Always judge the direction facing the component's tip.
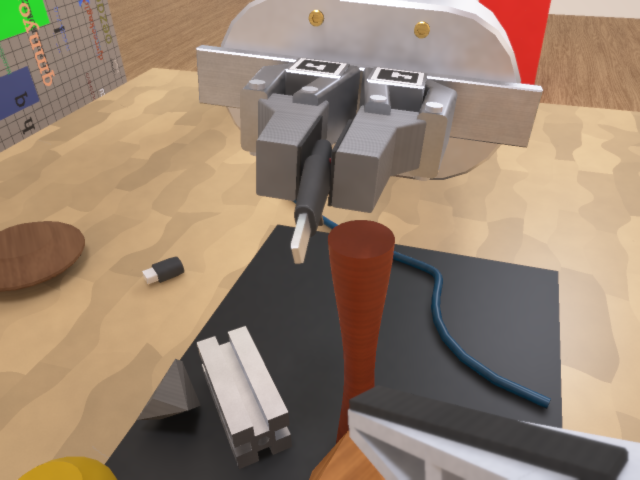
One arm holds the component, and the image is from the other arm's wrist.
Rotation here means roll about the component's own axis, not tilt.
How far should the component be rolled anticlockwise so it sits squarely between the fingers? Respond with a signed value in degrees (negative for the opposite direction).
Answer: -13
